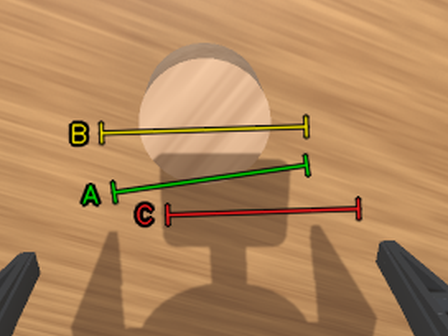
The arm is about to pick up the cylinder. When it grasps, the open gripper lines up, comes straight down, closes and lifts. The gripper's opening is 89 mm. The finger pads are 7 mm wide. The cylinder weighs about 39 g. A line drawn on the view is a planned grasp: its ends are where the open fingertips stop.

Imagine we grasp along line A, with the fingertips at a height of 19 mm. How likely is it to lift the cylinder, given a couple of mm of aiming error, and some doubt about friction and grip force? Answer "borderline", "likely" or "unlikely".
unlikely
